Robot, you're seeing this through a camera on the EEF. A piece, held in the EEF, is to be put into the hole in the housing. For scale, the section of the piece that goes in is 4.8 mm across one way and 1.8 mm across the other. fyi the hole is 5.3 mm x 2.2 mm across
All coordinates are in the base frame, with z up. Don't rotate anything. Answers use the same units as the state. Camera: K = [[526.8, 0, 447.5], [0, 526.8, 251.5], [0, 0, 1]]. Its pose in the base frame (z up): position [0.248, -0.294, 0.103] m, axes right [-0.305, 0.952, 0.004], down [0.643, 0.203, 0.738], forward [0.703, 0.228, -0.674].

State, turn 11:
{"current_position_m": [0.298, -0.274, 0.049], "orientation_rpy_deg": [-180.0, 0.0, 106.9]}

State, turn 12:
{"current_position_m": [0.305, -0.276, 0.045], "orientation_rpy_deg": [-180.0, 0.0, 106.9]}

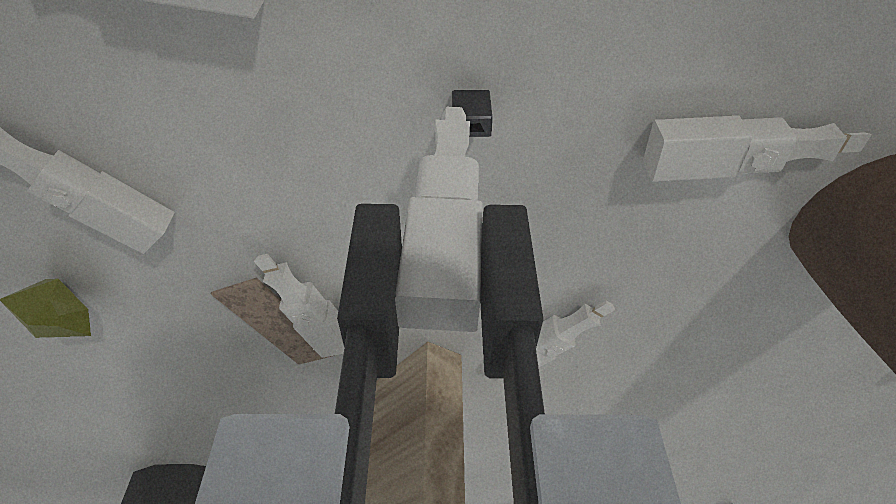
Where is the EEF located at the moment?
[0.305, -0.276, 0.045]

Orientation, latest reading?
[-180.0, 0.0, 106.9]

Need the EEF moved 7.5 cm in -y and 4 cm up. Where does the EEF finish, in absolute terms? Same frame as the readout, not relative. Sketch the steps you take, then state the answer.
Now at [0.305, -0.276, 0.045]
Move by [0.000, -0.075, 0.040]
x: 0.305 + 0.000 = 0.305
y: -0.276 - 0.075 = -0.351
z: 0.045 + 0.040 = 0.085
Final answer: [0.305, -0.351, 0.085]

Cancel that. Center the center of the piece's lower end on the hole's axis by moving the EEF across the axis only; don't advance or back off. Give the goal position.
[0.309, -0.271, 0.045]

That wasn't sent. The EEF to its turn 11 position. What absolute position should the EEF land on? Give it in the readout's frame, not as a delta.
[0.298, -0.274, 0.049]
